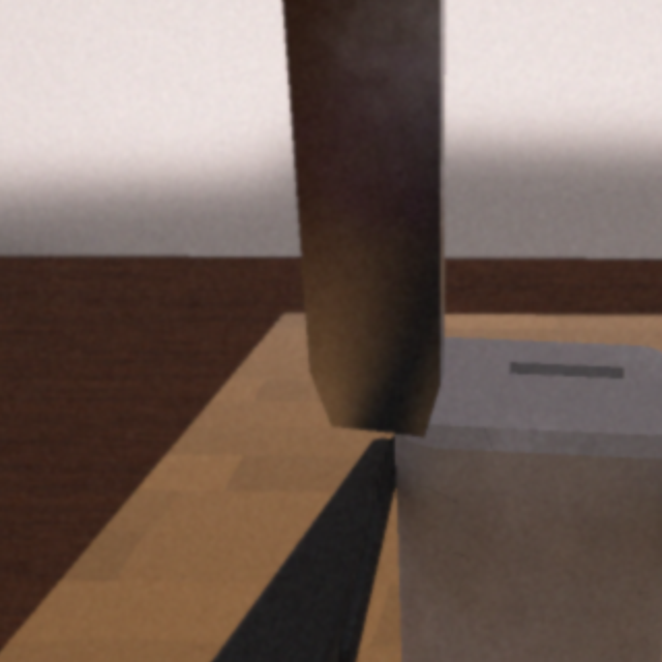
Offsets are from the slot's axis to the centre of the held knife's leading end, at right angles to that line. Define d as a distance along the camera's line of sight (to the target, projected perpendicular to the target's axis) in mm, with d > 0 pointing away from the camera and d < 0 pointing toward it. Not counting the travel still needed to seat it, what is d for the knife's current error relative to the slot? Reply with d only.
-23
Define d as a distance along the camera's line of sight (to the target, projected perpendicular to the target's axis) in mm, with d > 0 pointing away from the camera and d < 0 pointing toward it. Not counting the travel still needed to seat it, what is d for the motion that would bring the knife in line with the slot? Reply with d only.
23
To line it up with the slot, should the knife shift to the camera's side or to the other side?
the other side
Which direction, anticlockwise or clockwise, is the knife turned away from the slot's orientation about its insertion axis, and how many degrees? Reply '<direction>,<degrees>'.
clockwise,7
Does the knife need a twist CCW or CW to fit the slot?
It needs a 7° twist CCW.
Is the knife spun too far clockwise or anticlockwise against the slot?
clockwise
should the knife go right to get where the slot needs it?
yes
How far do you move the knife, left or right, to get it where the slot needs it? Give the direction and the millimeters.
25 mm right
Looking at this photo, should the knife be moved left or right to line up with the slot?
It should be moved right.
